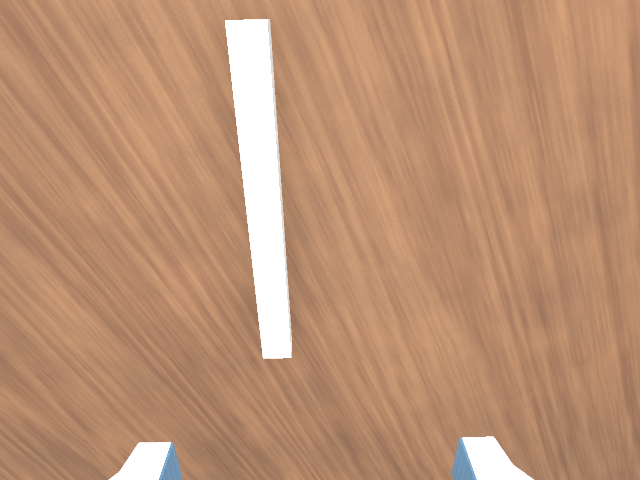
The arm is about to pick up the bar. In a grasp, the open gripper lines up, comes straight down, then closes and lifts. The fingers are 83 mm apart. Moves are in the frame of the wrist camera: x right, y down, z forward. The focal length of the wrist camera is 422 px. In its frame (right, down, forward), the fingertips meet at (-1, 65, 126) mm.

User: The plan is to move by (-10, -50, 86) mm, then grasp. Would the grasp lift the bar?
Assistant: No

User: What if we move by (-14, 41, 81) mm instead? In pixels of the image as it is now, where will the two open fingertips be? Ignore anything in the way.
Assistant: (204, 457) and (374, 454)

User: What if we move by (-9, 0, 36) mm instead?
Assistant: (186, 411) and (401, 407)

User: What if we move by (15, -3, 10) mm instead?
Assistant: (235, 434) and (492, 430)

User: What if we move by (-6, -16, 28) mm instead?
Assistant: (186, 375) and (413, 372)
